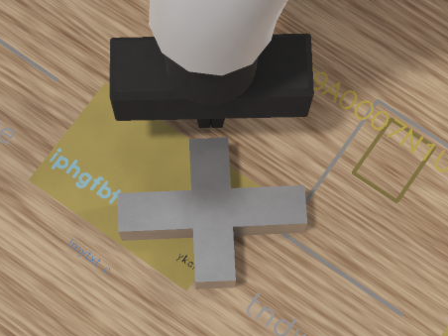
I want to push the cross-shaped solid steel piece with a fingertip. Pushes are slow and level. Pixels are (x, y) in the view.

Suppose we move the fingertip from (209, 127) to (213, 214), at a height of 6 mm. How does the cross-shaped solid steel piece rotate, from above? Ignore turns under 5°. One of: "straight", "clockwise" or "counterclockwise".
straight
